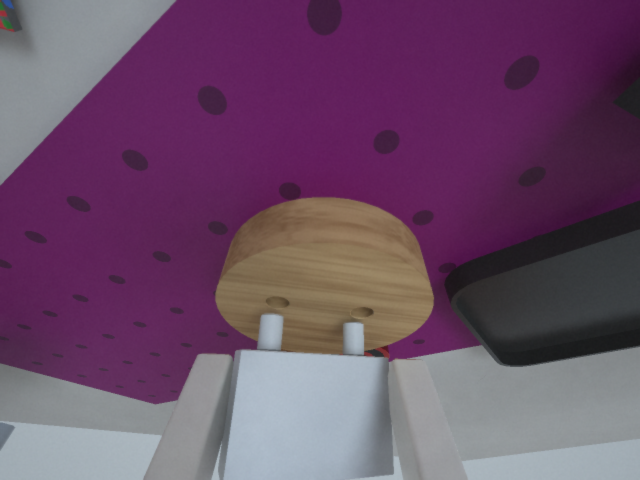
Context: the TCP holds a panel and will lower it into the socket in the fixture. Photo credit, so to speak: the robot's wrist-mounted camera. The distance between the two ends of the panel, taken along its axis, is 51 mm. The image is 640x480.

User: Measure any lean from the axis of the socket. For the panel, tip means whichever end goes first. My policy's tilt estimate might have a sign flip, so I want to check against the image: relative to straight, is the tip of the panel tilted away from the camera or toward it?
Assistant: The tip is tilted toward the camera.

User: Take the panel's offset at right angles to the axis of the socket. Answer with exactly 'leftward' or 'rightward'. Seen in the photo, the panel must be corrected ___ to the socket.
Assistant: rightward

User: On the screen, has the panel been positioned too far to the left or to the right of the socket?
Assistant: It has been positioned too far to the left.

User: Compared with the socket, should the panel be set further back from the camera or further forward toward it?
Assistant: Further forward

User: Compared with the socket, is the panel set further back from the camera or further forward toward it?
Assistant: Further back

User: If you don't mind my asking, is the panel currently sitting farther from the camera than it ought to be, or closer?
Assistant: farther
